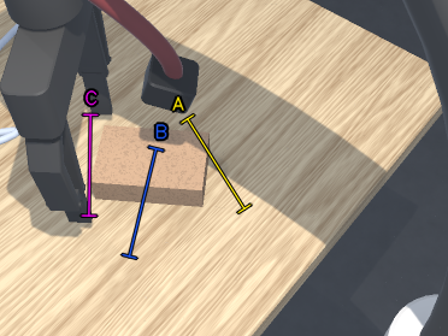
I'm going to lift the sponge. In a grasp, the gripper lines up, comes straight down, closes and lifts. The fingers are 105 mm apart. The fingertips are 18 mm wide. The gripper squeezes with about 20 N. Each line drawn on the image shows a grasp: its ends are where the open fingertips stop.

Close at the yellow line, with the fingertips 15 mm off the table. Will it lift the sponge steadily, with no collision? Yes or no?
No
